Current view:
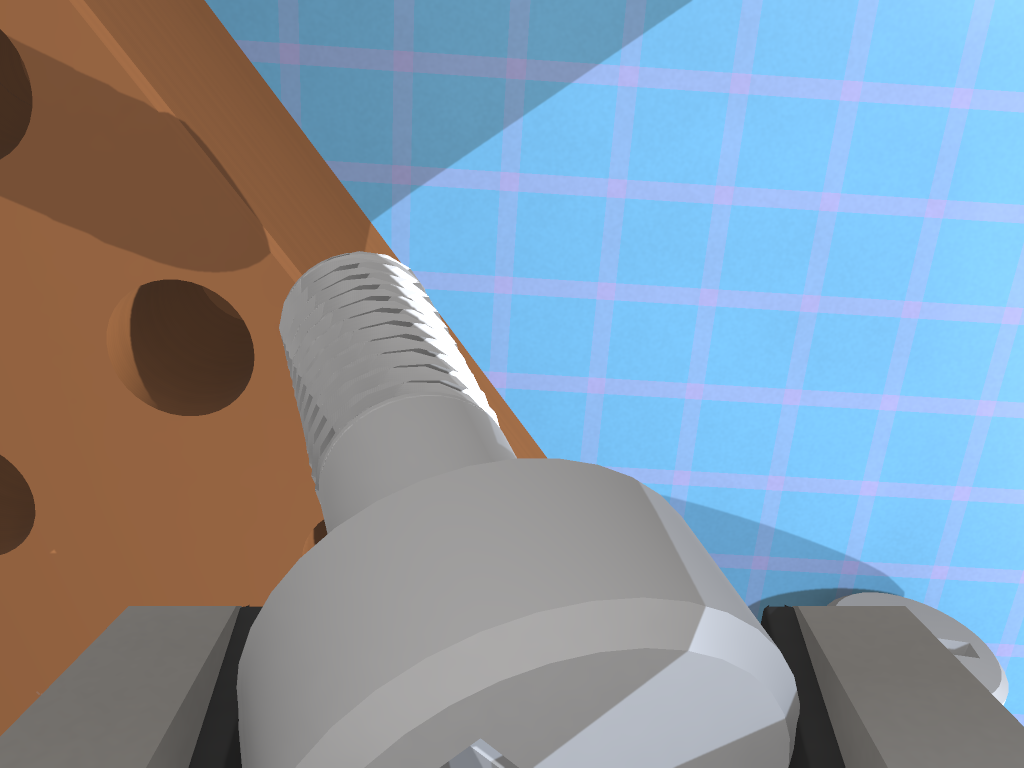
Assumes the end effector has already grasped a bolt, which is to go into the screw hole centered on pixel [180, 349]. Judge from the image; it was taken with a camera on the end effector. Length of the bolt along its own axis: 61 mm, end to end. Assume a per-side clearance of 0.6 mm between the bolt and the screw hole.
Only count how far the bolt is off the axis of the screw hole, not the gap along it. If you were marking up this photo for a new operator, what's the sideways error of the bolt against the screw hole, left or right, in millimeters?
Right, 23 mm
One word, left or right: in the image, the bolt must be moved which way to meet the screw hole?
left
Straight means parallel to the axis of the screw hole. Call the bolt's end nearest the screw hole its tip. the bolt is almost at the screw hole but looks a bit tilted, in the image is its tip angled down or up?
its tip is angled up.
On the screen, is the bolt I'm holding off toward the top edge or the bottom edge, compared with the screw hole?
top
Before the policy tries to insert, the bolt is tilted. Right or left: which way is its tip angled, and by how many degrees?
Left, 18 degrees
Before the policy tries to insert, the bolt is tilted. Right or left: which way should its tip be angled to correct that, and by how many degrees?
Right, 18 degrees
